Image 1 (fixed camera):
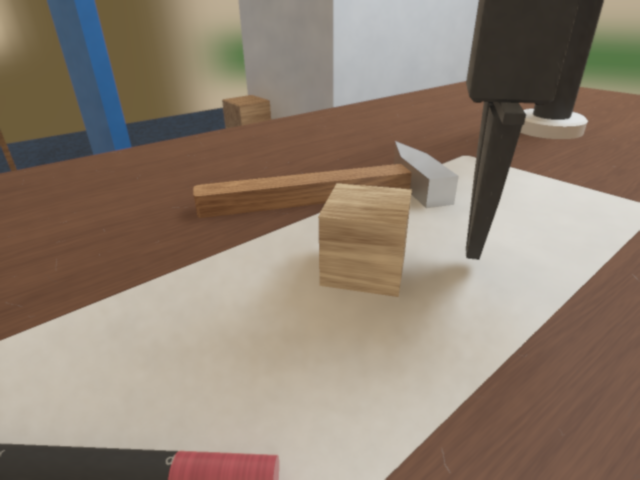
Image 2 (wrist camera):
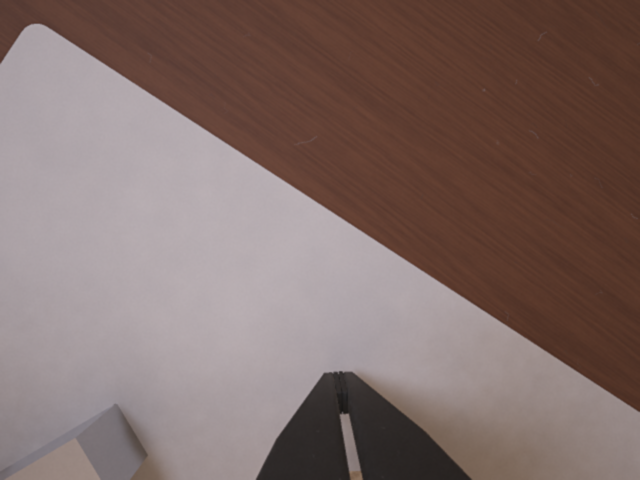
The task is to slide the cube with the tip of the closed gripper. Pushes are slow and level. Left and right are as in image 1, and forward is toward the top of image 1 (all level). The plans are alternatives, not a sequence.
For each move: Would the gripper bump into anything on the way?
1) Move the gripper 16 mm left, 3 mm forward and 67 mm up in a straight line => No.
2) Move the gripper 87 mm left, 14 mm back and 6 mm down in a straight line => Yes.
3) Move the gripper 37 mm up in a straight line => No.
